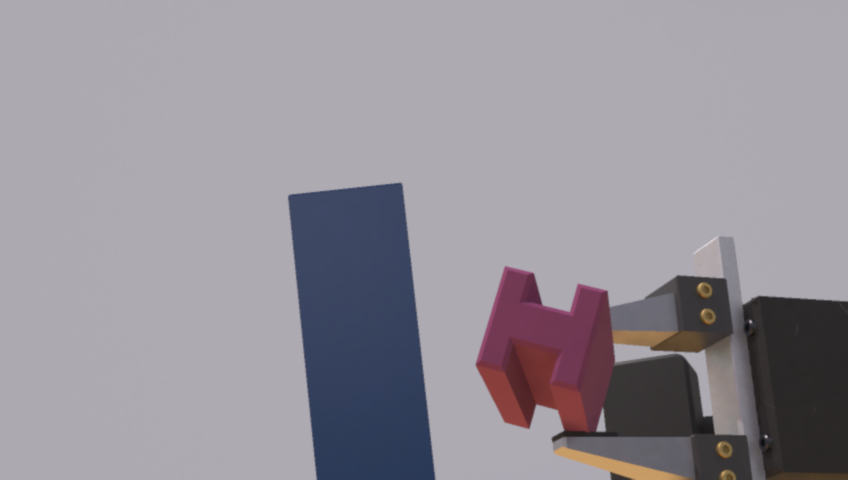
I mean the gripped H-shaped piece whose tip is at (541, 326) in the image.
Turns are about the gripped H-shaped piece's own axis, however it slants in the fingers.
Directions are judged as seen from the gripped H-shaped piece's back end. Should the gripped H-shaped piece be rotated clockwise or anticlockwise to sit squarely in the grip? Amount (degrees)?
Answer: clockwise, 20°

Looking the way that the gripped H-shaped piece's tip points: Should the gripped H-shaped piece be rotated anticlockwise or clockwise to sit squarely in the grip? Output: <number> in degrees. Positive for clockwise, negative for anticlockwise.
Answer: 20
